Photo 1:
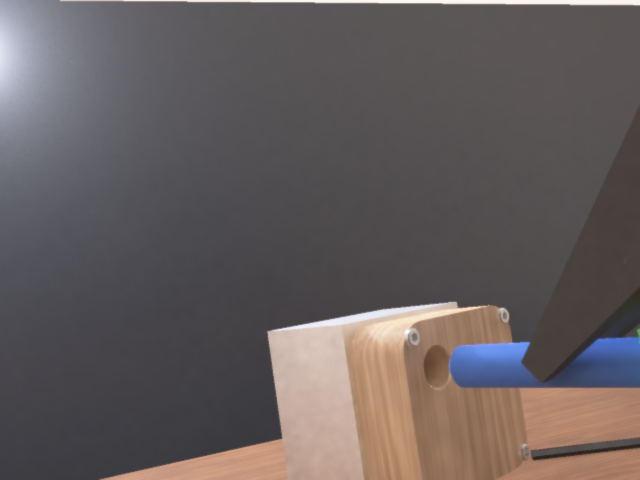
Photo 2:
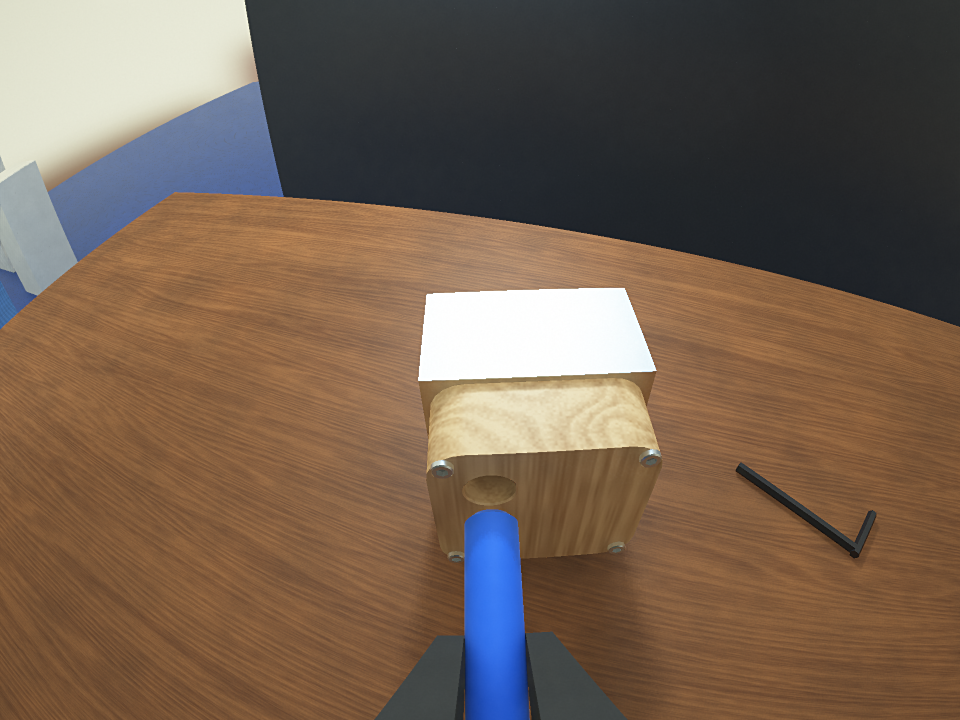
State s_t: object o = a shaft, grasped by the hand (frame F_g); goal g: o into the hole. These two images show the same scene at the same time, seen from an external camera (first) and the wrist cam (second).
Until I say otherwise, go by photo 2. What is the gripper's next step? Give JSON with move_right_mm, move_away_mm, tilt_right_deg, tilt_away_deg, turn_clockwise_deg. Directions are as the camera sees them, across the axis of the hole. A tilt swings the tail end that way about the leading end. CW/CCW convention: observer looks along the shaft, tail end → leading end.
{"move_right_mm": 0.0, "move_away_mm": 0.0, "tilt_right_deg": 0, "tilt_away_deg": 0, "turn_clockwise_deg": 0}
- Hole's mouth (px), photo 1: (438, 367)
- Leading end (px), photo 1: (458, 366)
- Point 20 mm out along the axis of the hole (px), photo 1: (480, 365)
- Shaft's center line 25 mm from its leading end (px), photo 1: (515, 365)
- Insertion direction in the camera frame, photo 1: [-0.68, 0.14, 0.72]
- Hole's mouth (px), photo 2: (490, 491)
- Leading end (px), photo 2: (491, 519)
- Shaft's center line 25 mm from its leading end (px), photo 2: (493, 596)
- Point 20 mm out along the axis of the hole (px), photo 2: (492, 548)
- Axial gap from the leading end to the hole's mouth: 10.1 mm
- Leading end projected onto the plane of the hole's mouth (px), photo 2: (490, 491)
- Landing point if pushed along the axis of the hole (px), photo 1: (437, 367)
